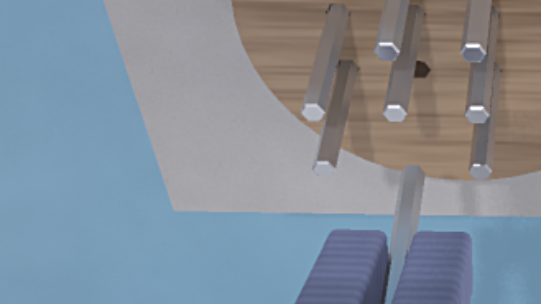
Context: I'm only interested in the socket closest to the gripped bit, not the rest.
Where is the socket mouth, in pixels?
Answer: (418, 69)
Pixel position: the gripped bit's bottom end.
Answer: (413, 171)
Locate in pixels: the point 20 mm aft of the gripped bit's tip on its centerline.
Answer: (399, 266)
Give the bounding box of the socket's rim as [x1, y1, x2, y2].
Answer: [407, 61, 430, 77]
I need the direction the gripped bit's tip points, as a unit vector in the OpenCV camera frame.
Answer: [0.00, -0.71, 0.71]
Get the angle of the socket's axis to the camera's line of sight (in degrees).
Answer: 40°
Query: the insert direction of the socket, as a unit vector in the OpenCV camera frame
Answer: [0.01, -0.71, 0.71]
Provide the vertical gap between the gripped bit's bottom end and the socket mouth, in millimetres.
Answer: 30.9 mm
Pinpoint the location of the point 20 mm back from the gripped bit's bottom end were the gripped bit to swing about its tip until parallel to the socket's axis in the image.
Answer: (398, 266)
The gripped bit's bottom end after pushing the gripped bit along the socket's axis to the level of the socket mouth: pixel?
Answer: (432, 50)
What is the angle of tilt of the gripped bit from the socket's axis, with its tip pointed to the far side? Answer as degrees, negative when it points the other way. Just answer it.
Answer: 0
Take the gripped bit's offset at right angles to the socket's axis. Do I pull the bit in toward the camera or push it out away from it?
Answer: Push it out away from the camera, 4.8 mm.
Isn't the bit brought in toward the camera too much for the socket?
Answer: Yes
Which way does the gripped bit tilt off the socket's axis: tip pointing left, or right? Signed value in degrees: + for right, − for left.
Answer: 0
